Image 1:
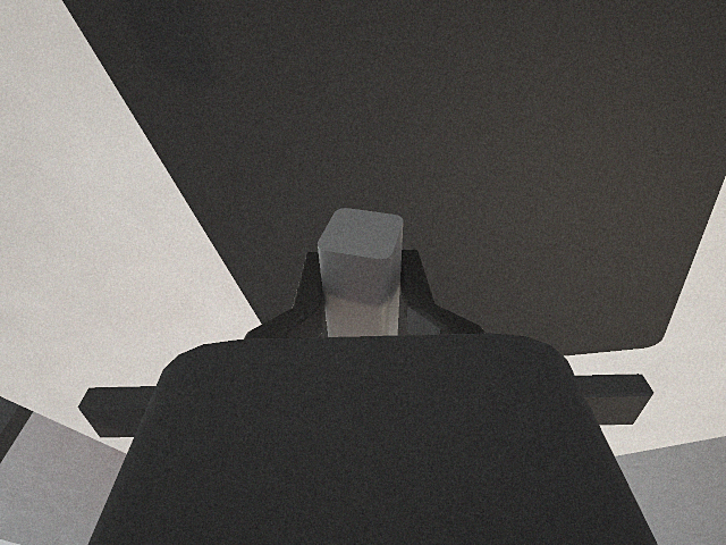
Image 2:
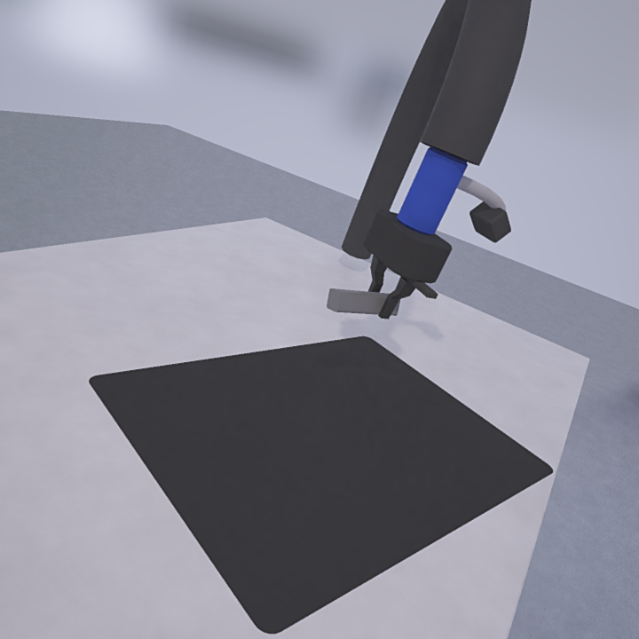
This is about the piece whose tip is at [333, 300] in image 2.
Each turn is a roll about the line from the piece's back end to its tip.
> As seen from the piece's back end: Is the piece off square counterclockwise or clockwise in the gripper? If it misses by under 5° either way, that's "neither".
clockwise
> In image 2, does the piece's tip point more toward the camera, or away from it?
toward
